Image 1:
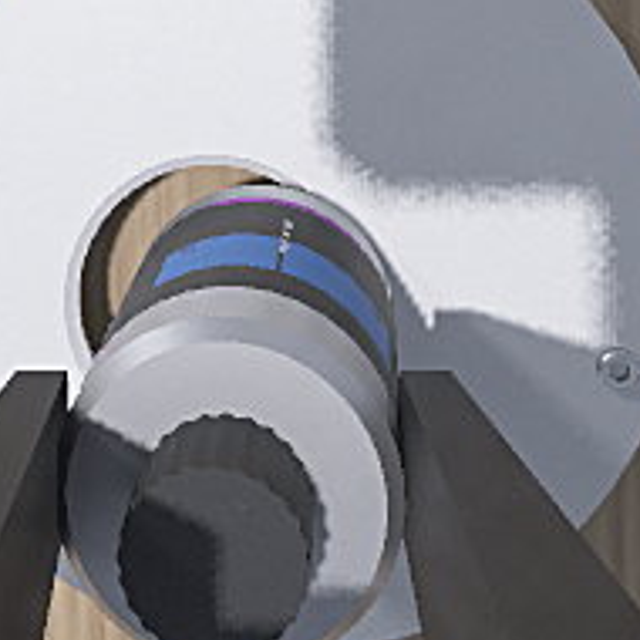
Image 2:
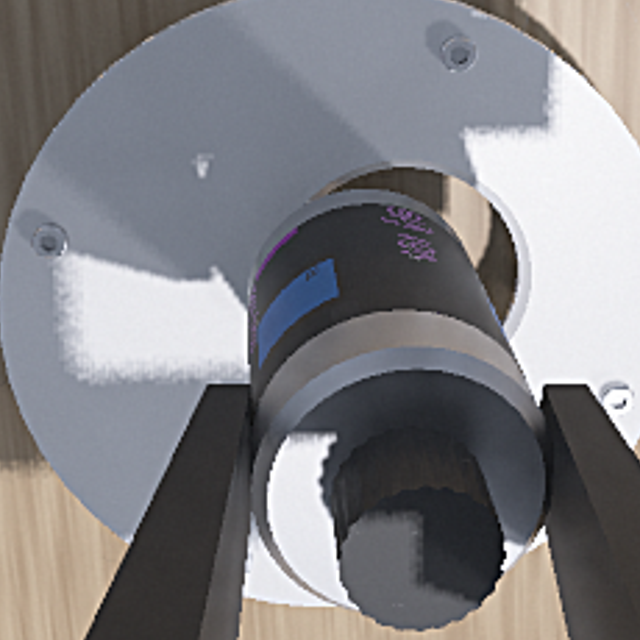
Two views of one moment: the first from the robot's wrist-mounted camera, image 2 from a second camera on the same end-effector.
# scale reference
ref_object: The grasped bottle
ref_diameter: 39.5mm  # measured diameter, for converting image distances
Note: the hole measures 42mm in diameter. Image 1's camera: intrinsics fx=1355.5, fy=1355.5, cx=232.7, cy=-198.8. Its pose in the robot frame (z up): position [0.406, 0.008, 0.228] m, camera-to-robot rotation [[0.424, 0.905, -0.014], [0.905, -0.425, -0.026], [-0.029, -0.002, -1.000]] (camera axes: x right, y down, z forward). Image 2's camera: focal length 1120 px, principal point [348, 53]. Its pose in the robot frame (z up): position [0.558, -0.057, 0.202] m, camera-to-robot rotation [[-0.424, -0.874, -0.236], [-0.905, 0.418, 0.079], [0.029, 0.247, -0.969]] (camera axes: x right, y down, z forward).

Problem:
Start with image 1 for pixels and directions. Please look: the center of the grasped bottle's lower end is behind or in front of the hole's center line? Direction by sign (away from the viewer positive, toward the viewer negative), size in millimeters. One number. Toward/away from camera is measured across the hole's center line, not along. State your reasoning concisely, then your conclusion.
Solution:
Image 1: leading end at [262, 311], hole at [212, 303]
Image 2: leading end at [360, 290], hole at [403, 281]
Let g be the gap along the axis, d the offset away from image 1's camera, and s the offset to the right in image 1
s ≈ 7.8 mm
In image 1 it looks 0.1 mm out along the axis: 0.35 g + 0.94 d - 0.05 s = 0.1
In image 2 it looks 0.2 mm out along the axis: 0.44 g - 0.87 d - 0.21 s = 0.2
Solving: g = 3.0 mm, d = -0.6 mm
Final answer: -0.6
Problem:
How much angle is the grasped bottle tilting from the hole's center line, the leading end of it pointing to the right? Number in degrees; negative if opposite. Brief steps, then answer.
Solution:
Leading end at [262, 311]
50 mm back along its center line: [231, 472]
If it were straight, that would be at [259, 474]
The difference has a component of 28.8 px to the left
At about 8.72 px/mm, that's 28.8 / 8.72 = 3.3 mm
Its tail end leans asin(3.3 / 50) = 4° that way, so its leading end points to the right
Final answer: 4
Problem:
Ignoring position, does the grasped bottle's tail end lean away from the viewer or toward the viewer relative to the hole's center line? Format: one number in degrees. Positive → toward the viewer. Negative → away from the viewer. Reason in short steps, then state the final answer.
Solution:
If it were straight, the grasped bottle would be seen about 21° from end-on
It's seen about 21° from end-on
Its tail end leans 21 - 21 = 0°
Final answer: 0
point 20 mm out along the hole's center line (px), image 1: [205, 356]
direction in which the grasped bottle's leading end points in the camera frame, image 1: [0.09, 0.01, 1.00]
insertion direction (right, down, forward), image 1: [0.03, 0.00, 1.00]
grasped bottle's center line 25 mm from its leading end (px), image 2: [377, 363]
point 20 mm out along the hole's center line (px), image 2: [413, 336]
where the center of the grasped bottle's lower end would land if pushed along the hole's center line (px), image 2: [359, 282]
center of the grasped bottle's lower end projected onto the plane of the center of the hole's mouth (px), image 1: [263, 303]
